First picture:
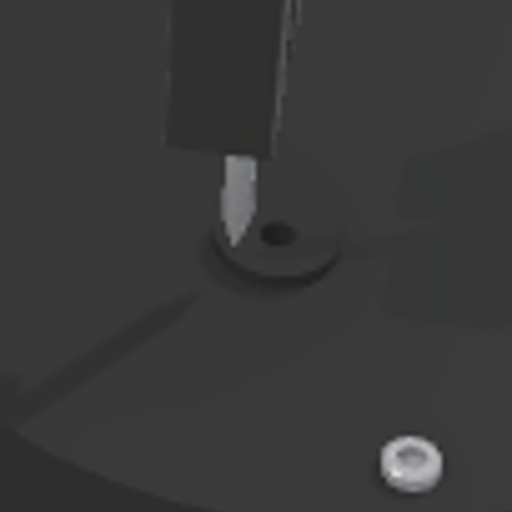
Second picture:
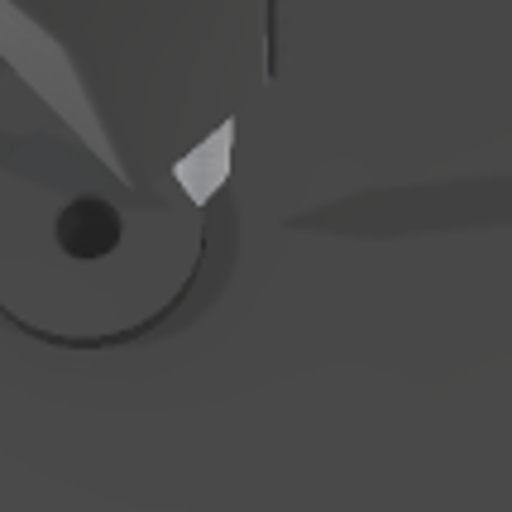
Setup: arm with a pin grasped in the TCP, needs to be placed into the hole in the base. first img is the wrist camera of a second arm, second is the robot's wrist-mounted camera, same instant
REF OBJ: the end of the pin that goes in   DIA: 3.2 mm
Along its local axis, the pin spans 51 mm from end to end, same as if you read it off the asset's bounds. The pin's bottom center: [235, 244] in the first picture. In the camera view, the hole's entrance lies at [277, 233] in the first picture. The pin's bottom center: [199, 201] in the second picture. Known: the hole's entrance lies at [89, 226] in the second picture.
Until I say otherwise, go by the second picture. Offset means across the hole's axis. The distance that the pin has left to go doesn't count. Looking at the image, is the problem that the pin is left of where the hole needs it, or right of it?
It's right of it.

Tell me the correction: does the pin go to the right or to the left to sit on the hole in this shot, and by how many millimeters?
To the left, 6.7 millimeters

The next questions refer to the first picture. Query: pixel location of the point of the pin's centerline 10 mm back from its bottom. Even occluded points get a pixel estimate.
[239, 182]

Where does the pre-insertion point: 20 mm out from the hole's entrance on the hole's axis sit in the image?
[291, 98]

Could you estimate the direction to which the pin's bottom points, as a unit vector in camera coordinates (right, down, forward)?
[0.04, 0.69, 0.72]

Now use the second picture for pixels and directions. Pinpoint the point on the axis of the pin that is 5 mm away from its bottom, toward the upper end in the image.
[201, 164]

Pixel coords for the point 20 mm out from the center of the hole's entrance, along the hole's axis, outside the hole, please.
[60, 82]

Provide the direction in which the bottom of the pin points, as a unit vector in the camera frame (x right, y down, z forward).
[-0.08, 0.58, 0.81]

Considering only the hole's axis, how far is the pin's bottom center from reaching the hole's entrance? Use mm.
2.5 mm

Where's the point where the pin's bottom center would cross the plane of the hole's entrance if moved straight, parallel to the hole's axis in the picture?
[201, 217]

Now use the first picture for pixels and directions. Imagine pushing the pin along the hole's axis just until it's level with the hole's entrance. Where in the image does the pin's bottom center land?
[233, 260]

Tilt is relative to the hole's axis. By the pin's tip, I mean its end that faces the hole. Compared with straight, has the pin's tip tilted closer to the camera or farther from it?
Farther from the camera.

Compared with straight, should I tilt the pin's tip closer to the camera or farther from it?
Closer to the camera.

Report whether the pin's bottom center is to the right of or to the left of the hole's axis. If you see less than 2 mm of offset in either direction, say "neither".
left

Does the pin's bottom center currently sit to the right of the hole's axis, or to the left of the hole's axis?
left
